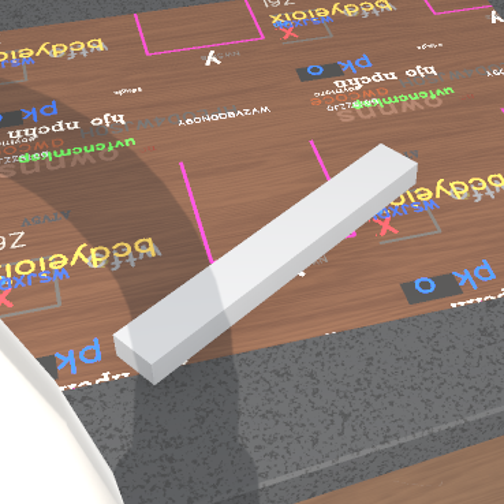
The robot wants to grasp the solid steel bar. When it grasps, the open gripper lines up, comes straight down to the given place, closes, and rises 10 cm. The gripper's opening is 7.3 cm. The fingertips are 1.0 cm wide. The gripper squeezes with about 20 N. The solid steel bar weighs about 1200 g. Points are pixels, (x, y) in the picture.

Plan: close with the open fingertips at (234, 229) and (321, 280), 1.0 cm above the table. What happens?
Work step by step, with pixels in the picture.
Way in: clear.
The fingers overlap it by 0.8 cm from their tips.
Width at the pads: 3.3 cm
Once gripped, the pads press on it head-on.
Weight: about 1200 g
Center of mass: (279, 251), 0.4 cm horizontally from the middle of where it's gripped
The pads can hold that.
Answer: It's held firmly, and lifts cleanly.
